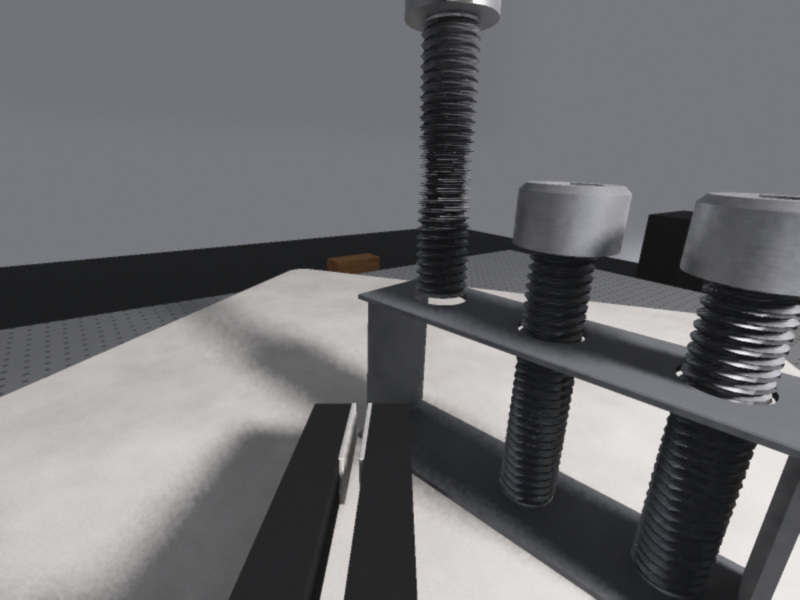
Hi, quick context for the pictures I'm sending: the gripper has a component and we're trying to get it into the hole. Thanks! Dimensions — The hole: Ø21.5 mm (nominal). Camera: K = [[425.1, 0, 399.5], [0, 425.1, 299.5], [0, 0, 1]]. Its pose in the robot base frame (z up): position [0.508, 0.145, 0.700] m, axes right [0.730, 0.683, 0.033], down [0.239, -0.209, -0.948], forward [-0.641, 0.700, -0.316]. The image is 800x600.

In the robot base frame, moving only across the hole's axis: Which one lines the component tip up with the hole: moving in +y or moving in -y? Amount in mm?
+y, 2.3 mm

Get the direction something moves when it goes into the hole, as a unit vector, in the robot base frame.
[0.00, 0.00, -1.00]

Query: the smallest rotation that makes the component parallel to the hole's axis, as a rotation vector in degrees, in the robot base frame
[1, 2, 0]

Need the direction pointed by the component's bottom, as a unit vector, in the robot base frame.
[0.04, -0.02, -1.00]

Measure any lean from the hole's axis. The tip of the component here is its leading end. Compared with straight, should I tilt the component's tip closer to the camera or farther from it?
Farther from the camera.

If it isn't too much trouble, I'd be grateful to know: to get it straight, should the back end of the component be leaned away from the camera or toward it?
Toward

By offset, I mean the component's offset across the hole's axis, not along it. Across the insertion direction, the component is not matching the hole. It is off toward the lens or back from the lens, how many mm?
Toward the lens, 3.1 mm.

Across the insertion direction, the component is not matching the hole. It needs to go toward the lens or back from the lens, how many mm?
Back from the lens, 3.1 mm.

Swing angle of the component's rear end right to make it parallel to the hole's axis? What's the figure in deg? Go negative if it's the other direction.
1.4

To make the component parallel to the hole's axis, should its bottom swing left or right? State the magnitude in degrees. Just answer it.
left, 1.4°

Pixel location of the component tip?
x=440, y=292

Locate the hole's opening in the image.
x=439, y=296

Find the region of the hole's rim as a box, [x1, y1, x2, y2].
[412, 288, 466, 305]

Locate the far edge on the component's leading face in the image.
x=440, y=286

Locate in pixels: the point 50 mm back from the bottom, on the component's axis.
x=446, y=156

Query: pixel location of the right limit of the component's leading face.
x=464, y=293

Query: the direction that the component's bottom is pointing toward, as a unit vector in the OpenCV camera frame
[-0.01, 0.96, 0.28]

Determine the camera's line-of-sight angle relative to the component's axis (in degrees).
75.0°

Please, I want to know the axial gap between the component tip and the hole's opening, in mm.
2.6 mm

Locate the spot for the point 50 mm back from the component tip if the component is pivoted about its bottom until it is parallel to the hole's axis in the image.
x=449, y=156

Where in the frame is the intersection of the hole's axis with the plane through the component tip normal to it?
x=440, y=290
